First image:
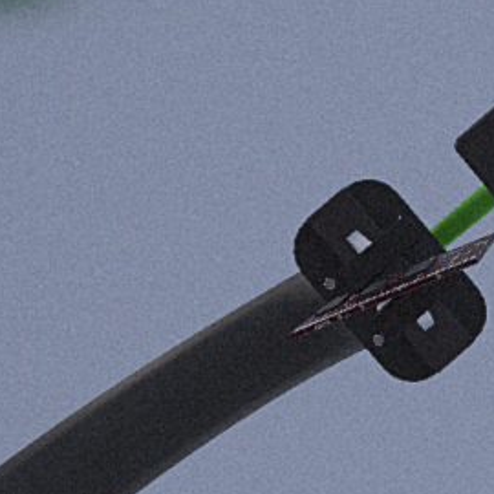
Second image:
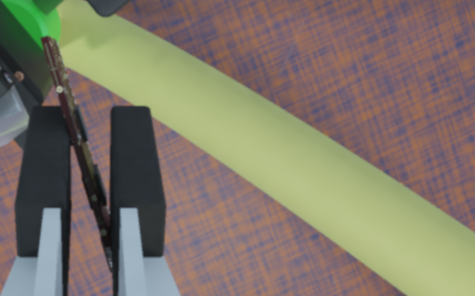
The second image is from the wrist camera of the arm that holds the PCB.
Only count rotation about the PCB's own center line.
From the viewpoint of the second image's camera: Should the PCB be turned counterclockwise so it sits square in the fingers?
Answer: No
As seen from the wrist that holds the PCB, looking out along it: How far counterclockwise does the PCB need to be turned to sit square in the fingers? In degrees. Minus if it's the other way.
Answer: -17
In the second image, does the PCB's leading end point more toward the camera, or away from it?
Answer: Away
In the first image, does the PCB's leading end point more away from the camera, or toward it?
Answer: Toward
